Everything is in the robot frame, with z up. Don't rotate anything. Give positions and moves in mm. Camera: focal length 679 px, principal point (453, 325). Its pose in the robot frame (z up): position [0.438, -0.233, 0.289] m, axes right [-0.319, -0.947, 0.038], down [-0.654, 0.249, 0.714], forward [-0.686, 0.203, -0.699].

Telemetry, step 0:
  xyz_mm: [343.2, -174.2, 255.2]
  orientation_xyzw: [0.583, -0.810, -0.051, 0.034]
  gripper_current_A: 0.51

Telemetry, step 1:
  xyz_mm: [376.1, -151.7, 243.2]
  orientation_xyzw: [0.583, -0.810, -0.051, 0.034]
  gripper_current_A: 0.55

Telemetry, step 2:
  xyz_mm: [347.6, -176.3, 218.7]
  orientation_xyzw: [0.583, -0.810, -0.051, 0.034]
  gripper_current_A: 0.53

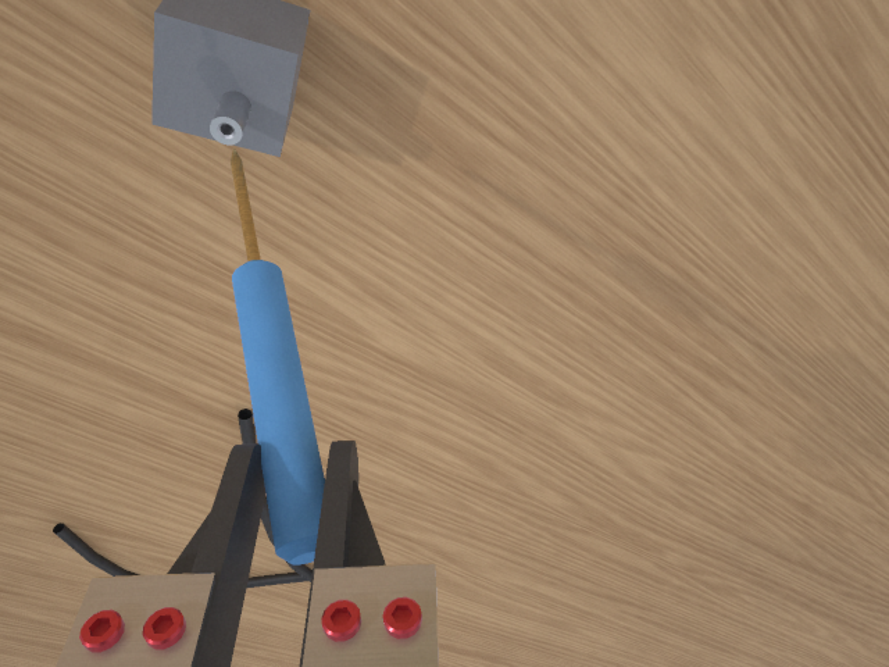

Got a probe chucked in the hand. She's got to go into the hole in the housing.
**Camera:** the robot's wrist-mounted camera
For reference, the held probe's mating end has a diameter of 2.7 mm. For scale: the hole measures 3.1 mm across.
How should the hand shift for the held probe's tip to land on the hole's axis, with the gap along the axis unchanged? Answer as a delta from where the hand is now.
[1.8, 2.6, 0.0]
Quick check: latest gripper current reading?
0.53 A
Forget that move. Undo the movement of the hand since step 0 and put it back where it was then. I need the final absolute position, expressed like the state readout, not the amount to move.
[343.2, -174.2, 255.2]
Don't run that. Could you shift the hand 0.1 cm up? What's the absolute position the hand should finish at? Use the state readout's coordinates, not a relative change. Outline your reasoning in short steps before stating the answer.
Now at [347.6, -176.3, 218.7]
Move by [0.0, 0.0, 1.0]
x: 347.6 + 0.0 = 347.6
y: -176.3 + 0.0 = -176.3
z: 218.7 + 1.0 = 219.7
=> [347.6, -176.3, 219.7]
